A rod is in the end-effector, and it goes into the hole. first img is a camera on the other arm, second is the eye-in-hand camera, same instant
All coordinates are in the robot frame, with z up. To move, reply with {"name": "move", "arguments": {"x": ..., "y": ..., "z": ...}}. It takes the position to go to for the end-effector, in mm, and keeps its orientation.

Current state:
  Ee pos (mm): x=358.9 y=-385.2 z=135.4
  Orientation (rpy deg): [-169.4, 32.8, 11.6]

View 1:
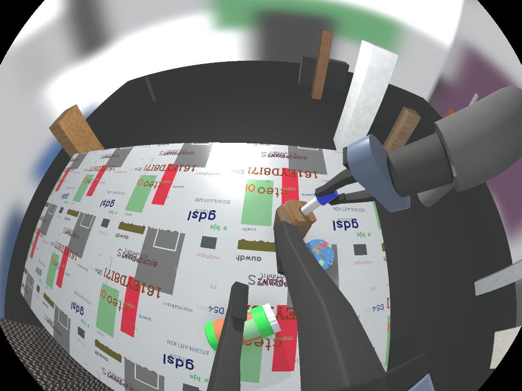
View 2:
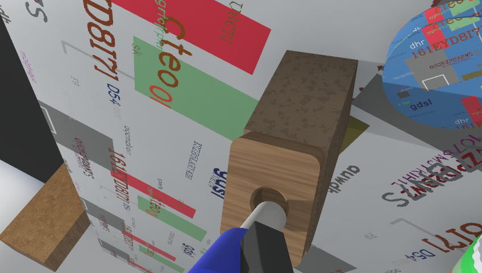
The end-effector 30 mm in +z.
{"name": "move", "arguments": {"x": 358.9, "y": -385.2, "z": 165.4}}
